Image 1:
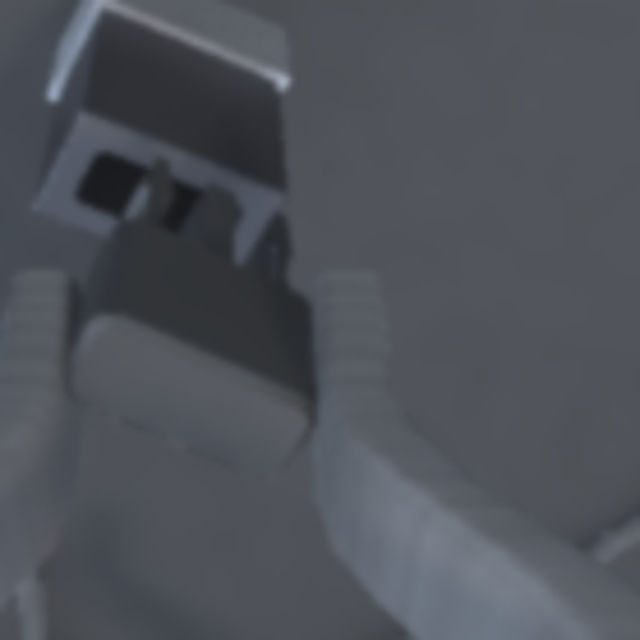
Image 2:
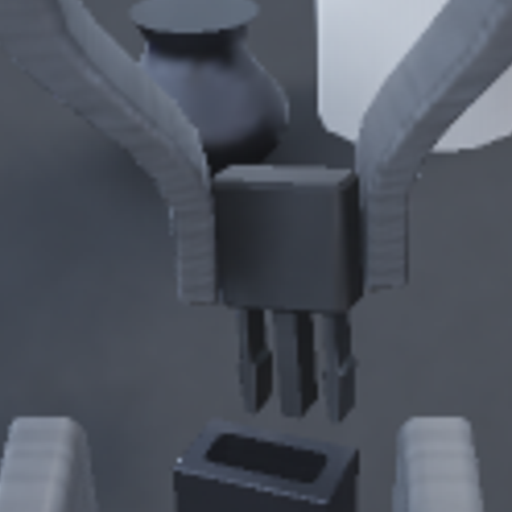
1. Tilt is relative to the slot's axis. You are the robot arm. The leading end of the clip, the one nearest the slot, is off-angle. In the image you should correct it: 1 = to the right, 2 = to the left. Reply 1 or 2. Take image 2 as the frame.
2

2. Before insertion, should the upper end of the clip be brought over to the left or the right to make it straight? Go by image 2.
right

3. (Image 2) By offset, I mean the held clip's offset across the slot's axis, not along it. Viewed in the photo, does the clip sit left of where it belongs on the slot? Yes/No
No

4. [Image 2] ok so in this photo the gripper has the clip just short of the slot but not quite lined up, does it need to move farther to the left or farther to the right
farther to the left

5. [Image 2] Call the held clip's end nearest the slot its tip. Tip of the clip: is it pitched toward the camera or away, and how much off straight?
Toward, 9.2°

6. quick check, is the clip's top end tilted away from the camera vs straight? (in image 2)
yes

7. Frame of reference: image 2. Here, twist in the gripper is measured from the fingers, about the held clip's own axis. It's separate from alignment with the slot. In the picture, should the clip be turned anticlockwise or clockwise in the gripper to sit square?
anticlockwise

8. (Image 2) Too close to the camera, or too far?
Too far.
